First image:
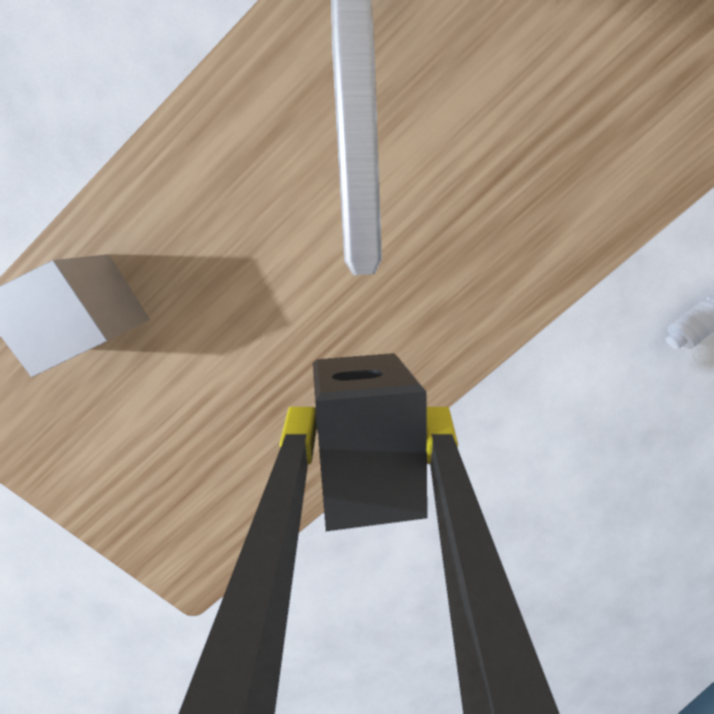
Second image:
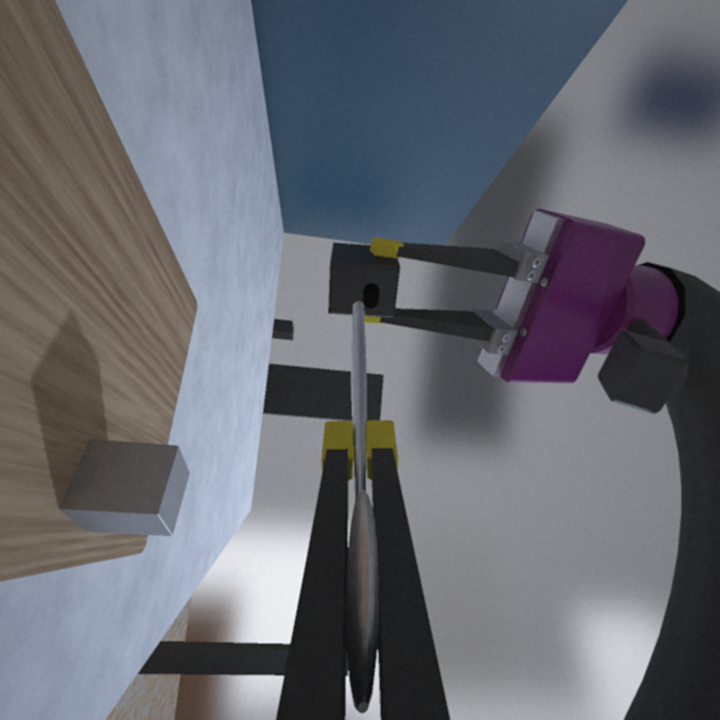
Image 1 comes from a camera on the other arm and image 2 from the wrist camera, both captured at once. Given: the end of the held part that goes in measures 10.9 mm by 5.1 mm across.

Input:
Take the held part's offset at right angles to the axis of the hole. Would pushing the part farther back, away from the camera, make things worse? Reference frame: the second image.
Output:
No
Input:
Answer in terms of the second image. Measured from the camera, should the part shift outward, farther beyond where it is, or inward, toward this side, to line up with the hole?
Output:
Outward
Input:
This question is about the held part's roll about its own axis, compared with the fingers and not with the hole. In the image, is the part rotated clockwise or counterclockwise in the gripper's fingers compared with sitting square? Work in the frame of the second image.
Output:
clockwise
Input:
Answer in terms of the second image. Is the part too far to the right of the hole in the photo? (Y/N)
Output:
N
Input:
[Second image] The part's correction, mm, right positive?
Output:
7 mm
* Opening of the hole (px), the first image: (357,375)
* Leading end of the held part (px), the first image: (363,274)
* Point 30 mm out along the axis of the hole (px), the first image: (351,268)
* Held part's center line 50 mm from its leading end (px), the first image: (355,77)
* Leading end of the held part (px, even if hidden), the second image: (357,308)
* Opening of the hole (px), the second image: (371,296)
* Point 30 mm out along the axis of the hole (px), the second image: (373,319)
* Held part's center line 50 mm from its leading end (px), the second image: (358,362)
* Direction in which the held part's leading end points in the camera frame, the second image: [-0.03, -0.50, 0.87]
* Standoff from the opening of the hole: 28 mm
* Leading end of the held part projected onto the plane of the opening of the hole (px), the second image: (357,287)
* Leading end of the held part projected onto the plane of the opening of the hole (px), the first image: (368,366)
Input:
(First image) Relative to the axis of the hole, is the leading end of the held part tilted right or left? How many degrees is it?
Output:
0 deg
